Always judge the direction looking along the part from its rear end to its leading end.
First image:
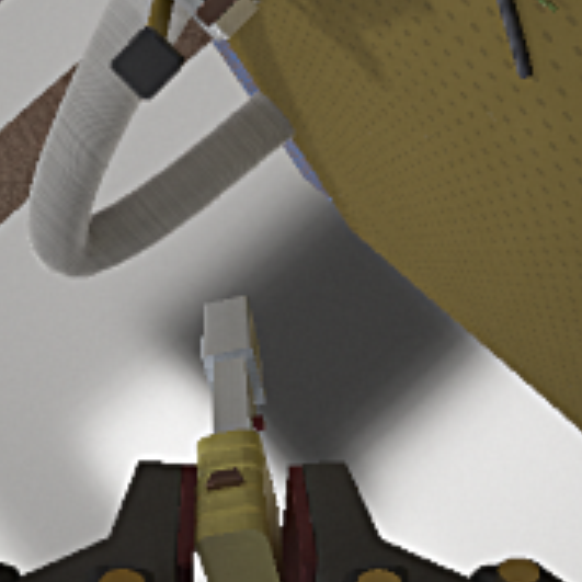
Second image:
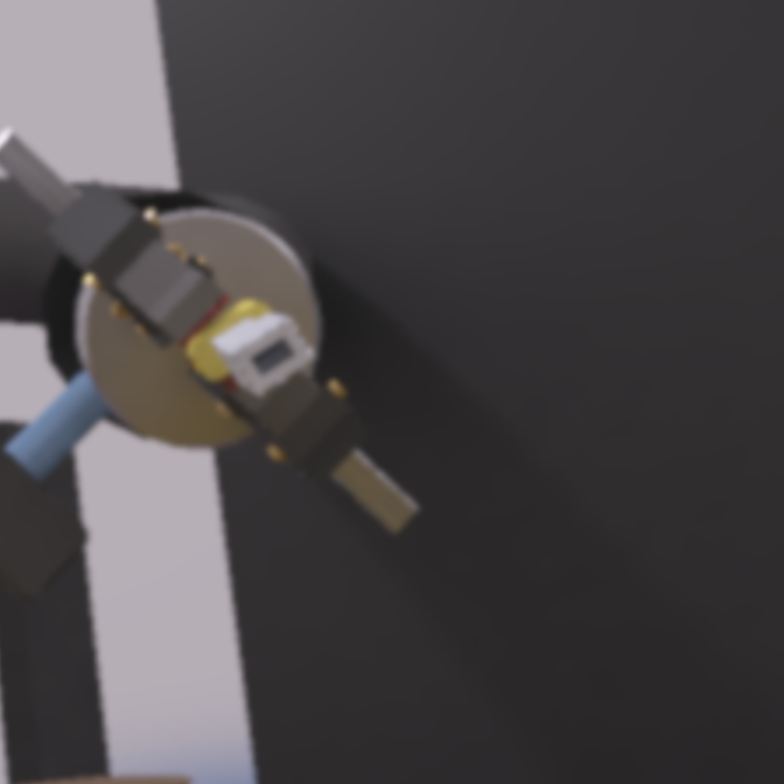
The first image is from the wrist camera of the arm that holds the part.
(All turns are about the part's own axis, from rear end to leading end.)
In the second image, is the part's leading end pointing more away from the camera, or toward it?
Toward
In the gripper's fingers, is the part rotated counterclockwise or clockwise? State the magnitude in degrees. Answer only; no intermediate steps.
Counterclockwise, 15°
